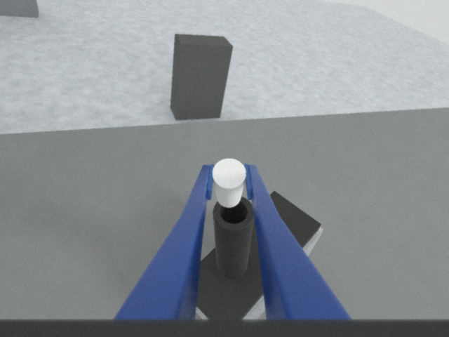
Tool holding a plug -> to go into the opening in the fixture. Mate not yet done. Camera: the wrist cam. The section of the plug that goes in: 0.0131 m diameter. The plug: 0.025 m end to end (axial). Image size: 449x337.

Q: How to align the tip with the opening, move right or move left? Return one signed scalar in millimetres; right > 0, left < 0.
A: 2.6
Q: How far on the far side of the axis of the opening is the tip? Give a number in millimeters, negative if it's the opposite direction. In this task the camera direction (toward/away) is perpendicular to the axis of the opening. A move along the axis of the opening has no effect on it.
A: 5.4
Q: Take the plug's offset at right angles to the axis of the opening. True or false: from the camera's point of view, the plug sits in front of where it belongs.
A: False
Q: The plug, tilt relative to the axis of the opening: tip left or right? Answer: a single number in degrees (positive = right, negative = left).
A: -1
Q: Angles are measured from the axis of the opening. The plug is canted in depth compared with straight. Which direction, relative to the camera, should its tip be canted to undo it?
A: Toward the camera
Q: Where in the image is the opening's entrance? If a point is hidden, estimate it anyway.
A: (233, 211)
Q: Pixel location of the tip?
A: (228, 196)
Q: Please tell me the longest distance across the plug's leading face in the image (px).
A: 24
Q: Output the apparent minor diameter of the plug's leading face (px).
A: 22
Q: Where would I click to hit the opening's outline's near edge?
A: (233, 223)
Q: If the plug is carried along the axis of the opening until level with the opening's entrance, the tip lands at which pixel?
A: (228, 202)
